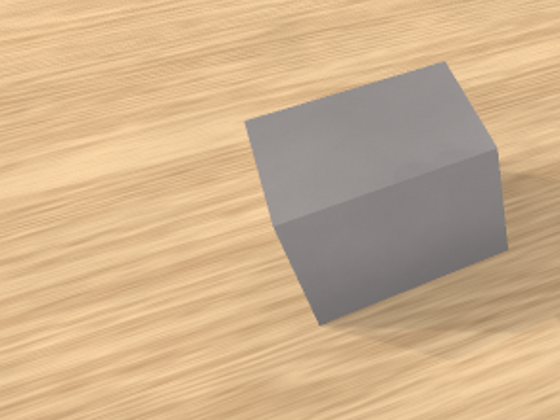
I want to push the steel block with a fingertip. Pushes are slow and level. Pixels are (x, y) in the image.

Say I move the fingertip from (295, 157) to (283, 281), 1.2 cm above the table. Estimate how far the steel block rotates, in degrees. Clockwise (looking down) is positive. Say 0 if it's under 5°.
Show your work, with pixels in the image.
In the image, it goes mostly down.
The center of mass is at (384, 189). Projected to the push's height, it's at (392, 217).
The push's line passes left of the center of mass.
Pushing down, left of the center of mass, turns it counterclockwise.
Answer: -45
